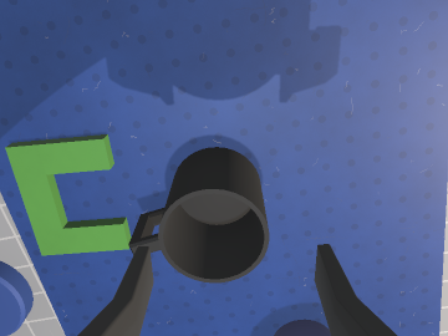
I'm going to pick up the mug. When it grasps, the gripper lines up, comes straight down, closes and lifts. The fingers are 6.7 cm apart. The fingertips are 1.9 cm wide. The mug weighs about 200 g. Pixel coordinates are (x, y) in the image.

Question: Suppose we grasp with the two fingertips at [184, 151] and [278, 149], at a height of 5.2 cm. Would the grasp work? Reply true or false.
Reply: false
